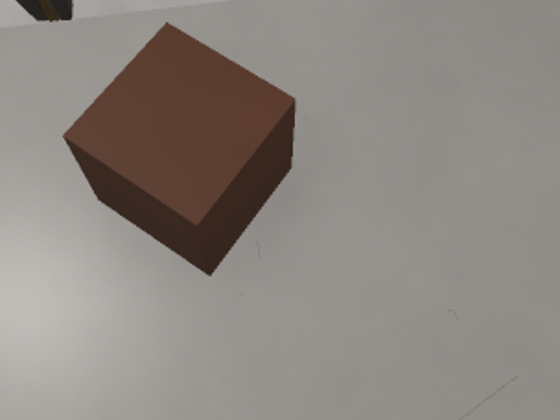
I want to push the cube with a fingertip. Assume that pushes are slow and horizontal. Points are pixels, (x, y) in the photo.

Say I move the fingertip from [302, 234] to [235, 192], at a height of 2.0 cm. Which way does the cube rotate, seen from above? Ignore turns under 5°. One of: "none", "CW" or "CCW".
none
